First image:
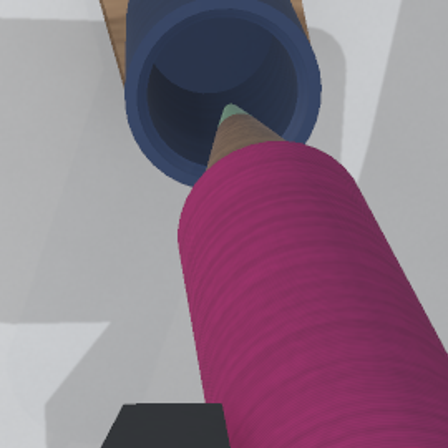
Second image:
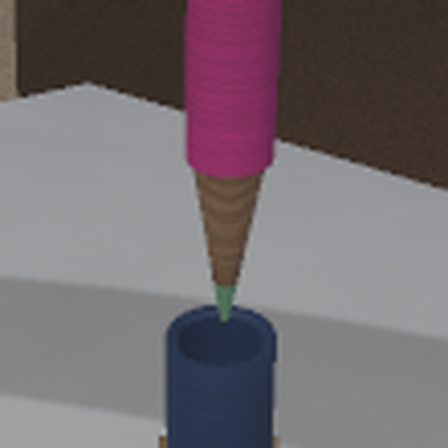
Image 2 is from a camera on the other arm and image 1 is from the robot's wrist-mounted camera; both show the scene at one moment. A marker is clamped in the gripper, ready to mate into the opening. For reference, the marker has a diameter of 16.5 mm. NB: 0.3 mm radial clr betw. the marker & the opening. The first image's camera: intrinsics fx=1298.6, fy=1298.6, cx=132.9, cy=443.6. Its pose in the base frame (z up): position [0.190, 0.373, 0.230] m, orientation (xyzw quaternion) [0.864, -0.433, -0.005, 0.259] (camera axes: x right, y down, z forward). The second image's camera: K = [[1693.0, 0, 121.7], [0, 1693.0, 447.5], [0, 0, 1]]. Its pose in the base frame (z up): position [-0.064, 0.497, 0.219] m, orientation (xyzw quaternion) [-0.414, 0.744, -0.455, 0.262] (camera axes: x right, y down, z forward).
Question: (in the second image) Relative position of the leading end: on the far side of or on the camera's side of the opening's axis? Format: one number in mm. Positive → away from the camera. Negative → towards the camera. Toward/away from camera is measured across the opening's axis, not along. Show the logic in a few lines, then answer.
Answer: The second image: leading end at x=224, y=318, opening at x=221, y=336
The first image: leading end at x=230, y=111, opening at x=222, y=97
Let g be the gap along the axis, d the offset away from the second image's camera, and s the offset to the right in the second image
s ≈ 0.6 mm
In the second image it looks 3.5 mm out along the axis: 0.81 g + 0.58 d = 3.5
In the first image it looks 0.5 mm across the axis (right is positive): 1.0 d + 0.03 s = 0.5
Solving: g = 4.0 mm, d = 0.5 mm
So: 0.5

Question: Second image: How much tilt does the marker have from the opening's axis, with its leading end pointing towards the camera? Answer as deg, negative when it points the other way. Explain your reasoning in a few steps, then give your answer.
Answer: If it were straight, the marker would be seen about 55° from end-on
It's seen about 57° from end-on
Its rear end leans 57 - 55 = 2° away from the camera, so its leading end points towards the camera
So: 2

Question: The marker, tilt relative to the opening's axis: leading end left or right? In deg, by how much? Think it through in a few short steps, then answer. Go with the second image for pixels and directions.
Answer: Leading end at x=224, y=318
50 mm back along its center line: x=231, y=84
If it were straight, that would be at x=228, y=89
The difference has a component of 2.6 px right
At about 5.6 px/mm, that's 2.6 / 5.6 = 0.5 mm
Its rear end leans asin(0.5 / 50) = 1° that way, so its leading end points left
So: left, 1 degree

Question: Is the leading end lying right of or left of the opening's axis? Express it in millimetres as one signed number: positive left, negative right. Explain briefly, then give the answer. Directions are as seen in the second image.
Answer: Leading end at x=224, y=318, opening at x=221, y=336
Gap along the axis ≈ 3.9 mm
Pushed straight in, it lands at x=224, y=335
Its miss has a component of 3.0 px right
Scale that way ≈ 5.04 px/mm
Offset = 3.0 / 5.04 = 0.6 mm
So: -0.6
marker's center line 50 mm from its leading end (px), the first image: x=296, y=303
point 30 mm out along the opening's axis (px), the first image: x=242, y=190
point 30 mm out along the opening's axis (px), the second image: x=223, y=206
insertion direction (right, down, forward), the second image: [0.02, 0.77, 0.64]
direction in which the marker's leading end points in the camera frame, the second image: [0.01, 0.79, 0.61]
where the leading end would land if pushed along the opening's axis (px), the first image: x=228, y=101

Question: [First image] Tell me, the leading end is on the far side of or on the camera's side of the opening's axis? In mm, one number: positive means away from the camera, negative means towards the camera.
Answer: 0.6
